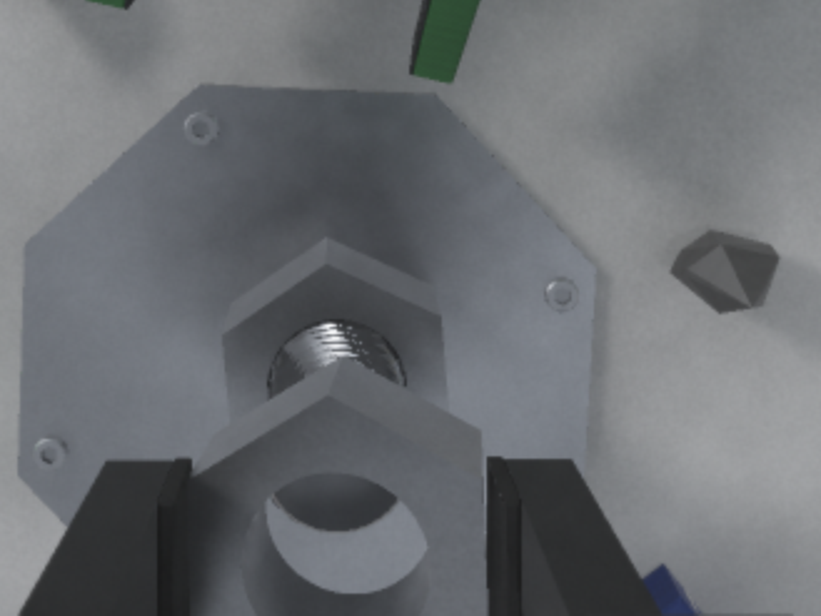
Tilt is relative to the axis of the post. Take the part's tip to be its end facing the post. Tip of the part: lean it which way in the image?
Left
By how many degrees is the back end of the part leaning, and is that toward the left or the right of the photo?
5.9°, toward the left.
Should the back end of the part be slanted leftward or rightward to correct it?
It should be slanted rightward.
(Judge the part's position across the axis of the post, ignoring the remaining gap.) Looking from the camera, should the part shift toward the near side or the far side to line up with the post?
Near side
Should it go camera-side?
Yes.
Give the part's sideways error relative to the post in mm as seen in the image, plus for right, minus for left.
+1.7 mm
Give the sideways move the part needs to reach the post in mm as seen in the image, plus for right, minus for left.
-1.7 mm
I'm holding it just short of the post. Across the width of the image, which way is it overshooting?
To the right.
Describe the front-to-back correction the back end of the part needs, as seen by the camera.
Leaning away from the camera
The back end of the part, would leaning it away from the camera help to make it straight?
Yes
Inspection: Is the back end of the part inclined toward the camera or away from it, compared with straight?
The back end is inclined 3.6° toward the camera.
